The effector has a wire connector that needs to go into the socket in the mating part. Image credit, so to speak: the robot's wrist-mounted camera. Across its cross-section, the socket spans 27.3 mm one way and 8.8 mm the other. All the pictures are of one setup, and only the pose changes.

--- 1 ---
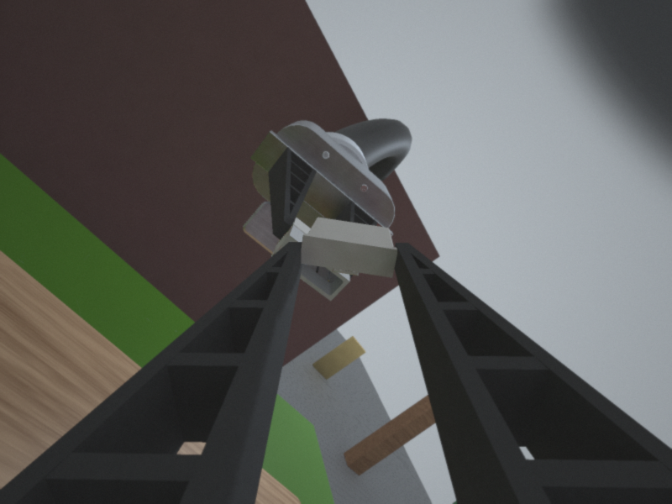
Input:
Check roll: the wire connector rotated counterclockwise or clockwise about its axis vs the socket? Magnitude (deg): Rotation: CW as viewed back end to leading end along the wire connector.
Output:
Counterclockwise, 32.6°
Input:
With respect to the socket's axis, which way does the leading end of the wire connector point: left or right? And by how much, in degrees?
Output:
Right, 4.0°
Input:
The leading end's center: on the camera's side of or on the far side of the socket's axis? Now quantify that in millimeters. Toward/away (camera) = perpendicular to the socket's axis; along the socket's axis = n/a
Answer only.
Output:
Camera's side, 18 mm
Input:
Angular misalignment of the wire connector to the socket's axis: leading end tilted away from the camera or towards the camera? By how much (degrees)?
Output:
Away, 4.5°
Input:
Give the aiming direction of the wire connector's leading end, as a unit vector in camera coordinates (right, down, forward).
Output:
[0.08, -0.31, 0.95]

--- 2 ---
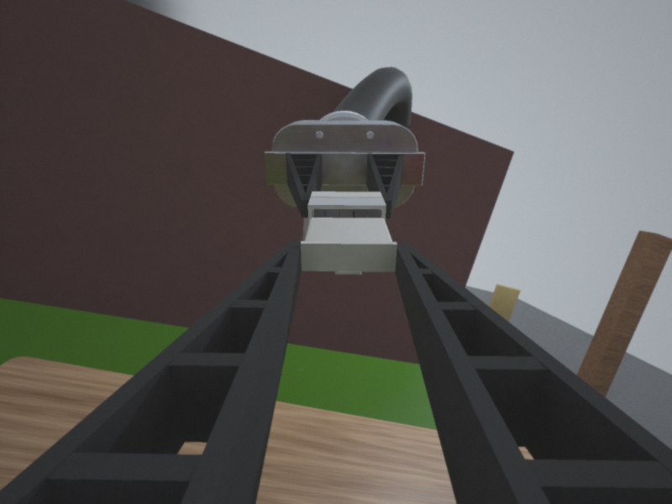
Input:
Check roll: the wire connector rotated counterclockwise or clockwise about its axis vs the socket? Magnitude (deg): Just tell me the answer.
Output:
0.0°
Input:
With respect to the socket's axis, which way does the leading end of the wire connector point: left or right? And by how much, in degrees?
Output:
0.0°
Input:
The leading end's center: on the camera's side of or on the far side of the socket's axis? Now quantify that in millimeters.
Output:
0 mm
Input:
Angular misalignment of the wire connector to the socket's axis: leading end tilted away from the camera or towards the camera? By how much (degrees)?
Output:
0.0°
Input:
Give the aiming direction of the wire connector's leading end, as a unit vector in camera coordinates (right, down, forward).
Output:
[0.01, -0.38, 0.92]

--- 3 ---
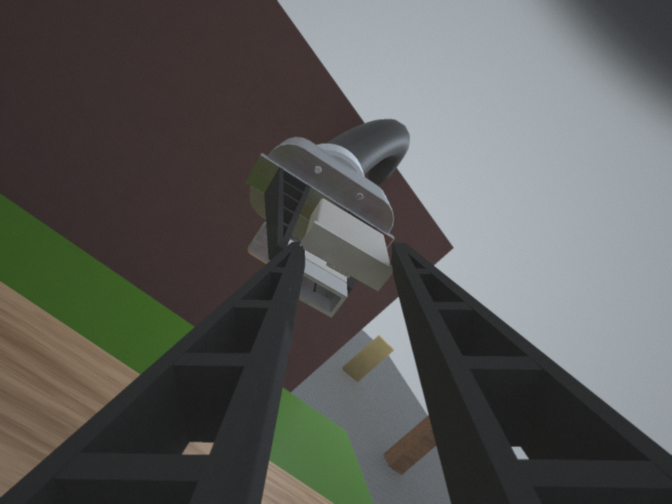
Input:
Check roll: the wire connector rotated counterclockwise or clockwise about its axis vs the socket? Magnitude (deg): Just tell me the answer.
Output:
Counterclockwise, 0.8°
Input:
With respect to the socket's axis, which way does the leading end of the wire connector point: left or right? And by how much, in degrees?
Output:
Right, 0.6°
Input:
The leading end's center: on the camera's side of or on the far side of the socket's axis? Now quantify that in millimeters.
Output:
Camera's side, 30 mm
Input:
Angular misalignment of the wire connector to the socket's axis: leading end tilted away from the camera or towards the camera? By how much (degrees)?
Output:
Towards, 2.9°
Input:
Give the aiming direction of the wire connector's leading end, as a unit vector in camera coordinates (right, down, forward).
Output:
[0.03, -0.43, 0.90]

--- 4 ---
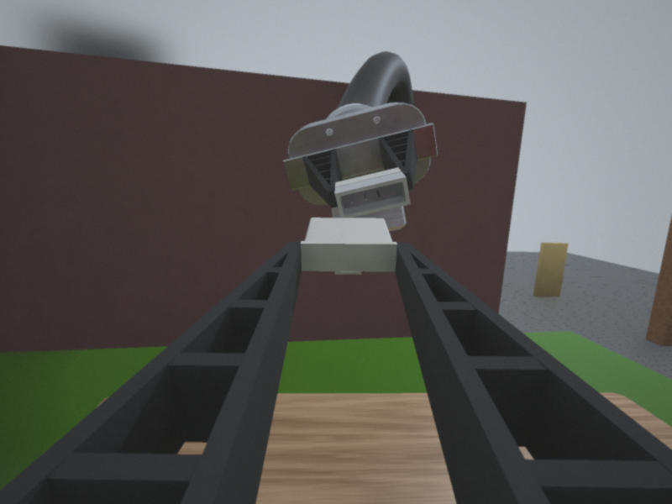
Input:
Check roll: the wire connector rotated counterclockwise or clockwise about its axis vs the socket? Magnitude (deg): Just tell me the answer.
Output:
Clockwise, 13.8°
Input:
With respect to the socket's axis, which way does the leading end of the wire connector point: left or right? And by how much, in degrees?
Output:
0.0°
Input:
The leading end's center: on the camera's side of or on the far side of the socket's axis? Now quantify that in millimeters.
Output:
Far side, 3 mm
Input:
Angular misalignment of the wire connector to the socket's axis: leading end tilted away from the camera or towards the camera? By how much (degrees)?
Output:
Away, 0.3°
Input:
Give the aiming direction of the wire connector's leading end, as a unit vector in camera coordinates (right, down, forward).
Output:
[0.01, -0.38, 0.92]

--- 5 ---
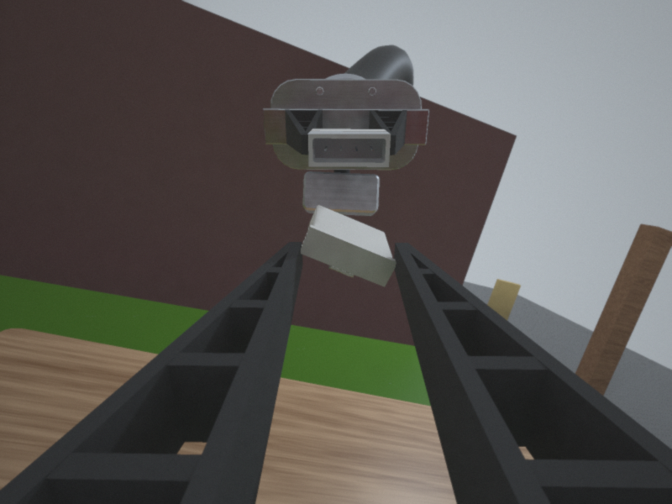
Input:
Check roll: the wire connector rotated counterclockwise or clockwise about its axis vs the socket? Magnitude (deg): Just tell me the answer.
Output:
Clockwise, 23.1°
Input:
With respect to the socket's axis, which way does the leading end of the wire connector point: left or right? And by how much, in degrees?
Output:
0.0°
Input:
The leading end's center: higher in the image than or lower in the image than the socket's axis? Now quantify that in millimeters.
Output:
Lower, 26 mm
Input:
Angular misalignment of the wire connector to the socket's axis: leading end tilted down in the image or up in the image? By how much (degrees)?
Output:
Down, 0.4°
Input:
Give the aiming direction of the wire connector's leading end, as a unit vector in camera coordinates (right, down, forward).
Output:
[0.01, -0.38, 0.92]

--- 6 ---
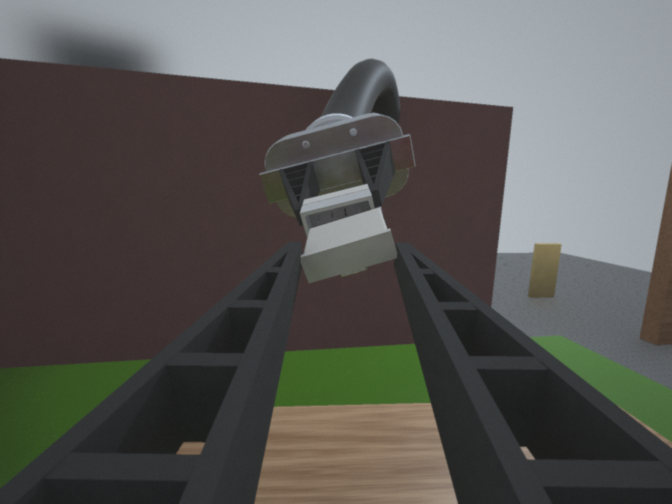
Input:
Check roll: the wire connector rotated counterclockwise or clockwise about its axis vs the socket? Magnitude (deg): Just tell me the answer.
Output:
Counterclockwise, 3.9°
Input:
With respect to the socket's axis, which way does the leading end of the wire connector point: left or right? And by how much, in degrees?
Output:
Right, 1.0°
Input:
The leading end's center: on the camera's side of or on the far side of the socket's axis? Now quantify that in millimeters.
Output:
Camera's side, 1 mm
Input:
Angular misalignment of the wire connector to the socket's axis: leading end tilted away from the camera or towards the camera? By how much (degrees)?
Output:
Towards, 0.2°
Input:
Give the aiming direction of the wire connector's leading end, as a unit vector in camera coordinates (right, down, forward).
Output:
[0.01, -0.38, 0.92]

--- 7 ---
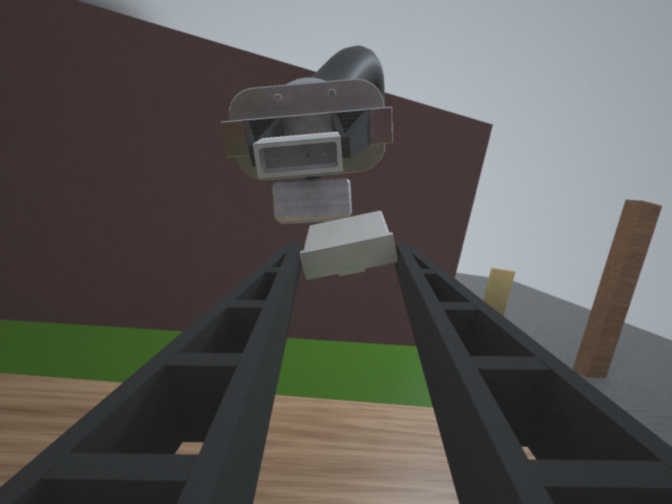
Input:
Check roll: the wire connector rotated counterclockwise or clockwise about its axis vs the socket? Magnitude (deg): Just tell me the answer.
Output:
Counterclockwise, 8.1°
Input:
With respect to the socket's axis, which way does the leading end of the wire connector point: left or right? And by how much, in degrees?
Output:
Right, 3.0°
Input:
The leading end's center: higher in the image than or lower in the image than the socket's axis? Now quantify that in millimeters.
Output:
Lower, 25 mm
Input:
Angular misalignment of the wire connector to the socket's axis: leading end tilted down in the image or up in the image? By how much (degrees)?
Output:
Up, 0.3°
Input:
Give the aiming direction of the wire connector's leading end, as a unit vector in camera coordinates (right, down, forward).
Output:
[0.01, -0.38, 0.92]

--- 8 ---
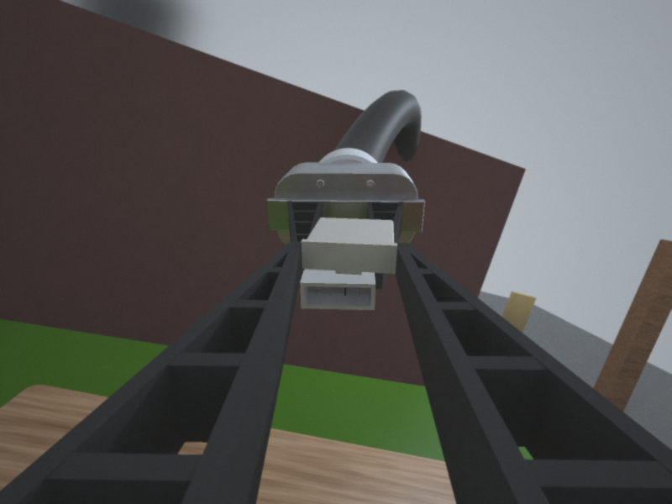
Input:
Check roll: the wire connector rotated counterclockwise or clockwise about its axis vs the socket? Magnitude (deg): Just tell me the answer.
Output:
Clockwise, 0.2°
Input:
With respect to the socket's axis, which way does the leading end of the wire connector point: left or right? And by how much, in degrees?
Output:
Right, 4.8°
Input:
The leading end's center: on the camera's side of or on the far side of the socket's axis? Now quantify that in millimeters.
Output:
Camera's side, 30 mm
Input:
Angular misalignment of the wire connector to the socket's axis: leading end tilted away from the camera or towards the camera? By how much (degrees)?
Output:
Away, 0.4°
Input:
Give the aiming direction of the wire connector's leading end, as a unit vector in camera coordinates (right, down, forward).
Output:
[0.13, -0.37, 0.92]
